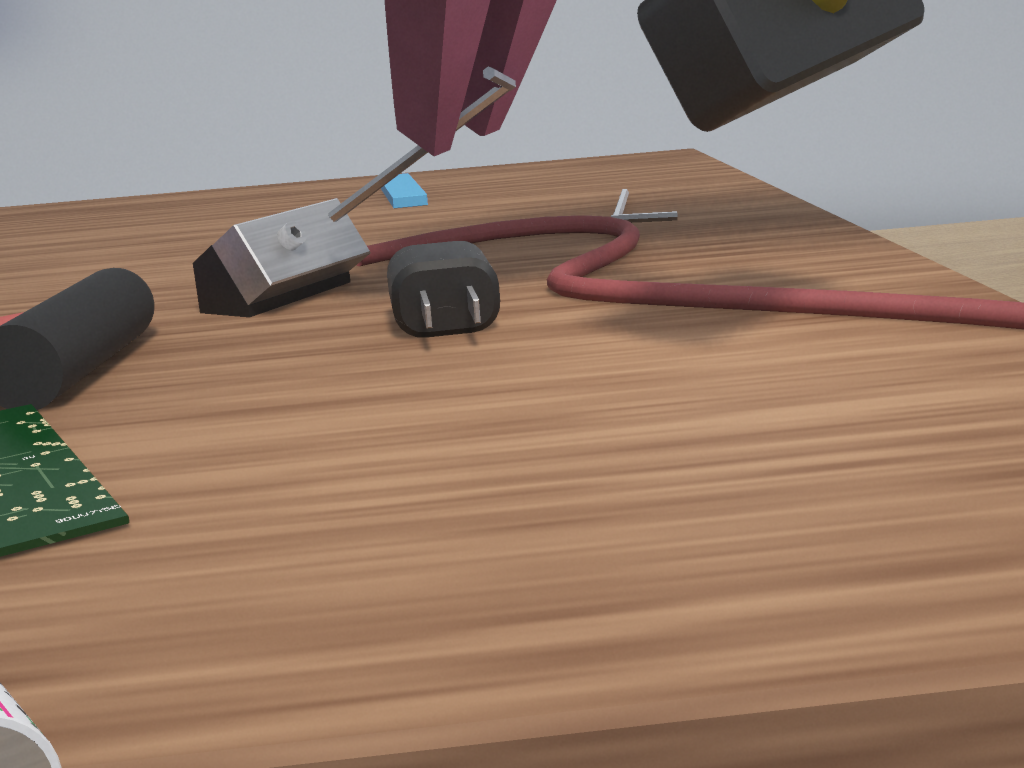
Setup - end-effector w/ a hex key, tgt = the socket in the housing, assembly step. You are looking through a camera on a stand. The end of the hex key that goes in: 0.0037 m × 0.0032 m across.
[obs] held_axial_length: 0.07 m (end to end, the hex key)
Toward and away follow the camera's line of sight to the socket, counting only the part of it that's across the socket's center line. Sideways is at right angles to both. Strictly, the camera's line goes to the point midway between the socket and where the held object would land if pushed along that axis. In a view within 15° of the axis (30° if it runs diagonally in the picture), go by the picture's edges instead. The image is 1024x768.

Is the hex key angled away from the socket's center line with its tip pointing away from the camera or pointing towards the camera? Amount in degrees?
towards, 22°
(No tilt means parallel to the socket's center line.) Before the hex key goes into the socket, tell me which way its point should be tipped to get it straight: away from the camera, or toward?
Away
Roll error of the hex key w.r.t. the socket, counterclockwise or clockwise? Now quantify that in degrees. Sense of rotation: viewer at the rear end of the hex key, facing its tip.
Unclear from this view: probably between 8° clockwise and 23° counterclockwise. A closer look or another angle would help.
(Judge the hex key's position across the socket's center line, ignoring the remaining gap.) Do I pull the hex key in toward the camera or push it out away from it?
Pull it in toward the camera, 4.3 mm.
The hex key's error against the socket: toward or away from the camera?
Away
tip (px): (331, 218)
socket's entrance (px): (296, 232)
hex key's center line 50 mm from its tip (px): (459, 120)
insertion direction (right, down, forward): [-0.67, 0.44, 0.59]
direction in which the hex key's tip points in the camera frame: [-0.80, 0.55, 0.25]
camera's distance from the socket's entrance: 40.4 cm
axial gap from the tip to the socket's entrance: 10.6 mm
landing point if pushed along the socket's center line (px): (311, 235)
